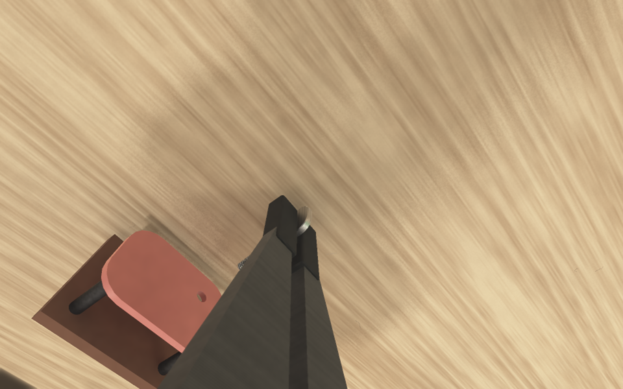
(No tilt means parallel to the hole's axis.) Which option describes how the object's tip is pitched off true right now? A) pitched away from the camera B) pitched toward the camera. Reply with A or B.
A
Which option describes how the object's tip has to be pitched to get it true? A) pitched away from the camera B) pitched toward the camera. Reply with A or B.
B
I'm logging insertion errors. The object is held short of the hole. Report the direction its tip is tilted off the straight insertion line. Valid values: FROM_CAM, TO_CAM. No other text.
FROM_CAM
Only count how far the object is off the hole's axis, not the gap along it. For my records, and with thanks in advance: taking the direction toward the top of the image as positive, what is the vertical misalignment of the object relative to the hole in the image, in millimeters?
+1.2 mm
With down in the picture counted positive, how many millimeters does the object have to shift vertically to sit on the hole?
1.2 mm
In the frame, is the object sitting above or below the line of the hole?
Above
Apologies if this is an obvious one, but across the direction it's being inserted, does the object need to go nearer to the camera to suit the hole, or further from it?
nearer
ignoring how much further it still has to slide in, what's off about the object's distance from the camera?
it's too far
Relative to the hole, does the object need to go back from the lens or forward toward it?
Forward toward the lens, 9.8 mm.
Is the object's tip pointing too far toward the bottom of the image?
Yes
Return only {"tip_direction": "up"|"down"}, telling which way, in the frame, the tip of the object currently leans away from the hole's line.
{"tip_direction": "down"}
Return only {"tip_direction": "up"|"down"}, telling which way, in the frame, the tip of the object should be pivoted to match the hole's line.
{"tip_direction": "up"}
